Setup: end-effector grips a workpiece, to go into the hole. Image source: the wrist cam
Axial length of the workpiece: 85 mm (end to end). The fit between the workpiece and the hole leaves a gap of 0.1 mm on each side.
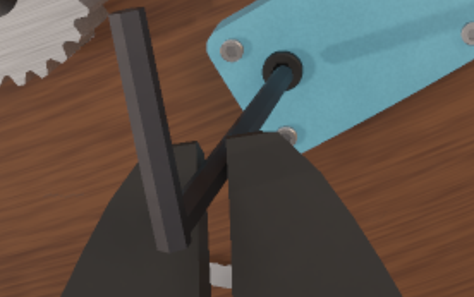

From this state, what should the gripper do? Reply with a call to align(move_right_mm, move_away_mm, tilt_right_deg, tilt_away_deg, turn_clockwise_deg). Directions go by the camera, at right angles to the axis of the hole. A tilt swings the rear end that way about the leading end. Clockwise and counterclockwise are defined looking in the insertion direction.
align(-0.4, 1.2, 6, 2, -20)
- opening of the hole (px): (282, 72)
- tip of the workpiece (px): (283, 74)
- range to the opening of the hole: 19.0 cm
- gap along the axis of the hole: 4 mm
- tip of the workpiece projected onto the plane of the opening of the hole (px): (285, 68)
